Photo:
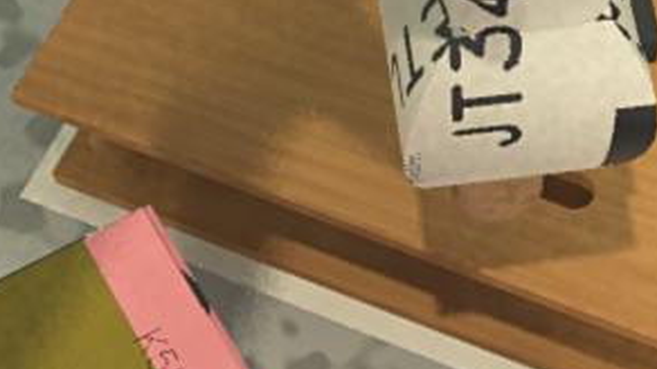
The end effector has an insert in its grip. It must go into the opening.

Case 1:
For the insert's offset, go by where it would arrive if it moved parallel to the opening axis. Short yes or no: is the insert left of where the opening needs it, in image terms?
Yes

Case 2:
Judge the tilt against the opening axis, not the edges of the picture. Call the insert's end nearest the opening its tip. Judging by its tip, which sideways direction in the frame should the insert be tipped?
Right

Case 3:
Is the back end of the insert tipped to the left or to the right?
right

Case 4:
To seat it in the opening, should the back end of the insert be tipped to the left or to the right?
left

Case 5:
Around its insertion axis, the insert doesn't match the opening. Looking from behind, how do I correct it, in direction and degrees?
Clockwise by 31.8°

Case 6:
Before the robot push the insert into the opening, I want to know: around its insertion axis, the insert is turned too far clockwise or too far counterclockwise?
Too far counterclockwise

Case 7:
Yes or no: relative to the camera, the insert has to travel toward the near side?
No

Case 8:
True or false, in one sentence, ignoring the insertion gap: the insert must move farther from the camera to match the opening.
True, it must move farther from the camera.
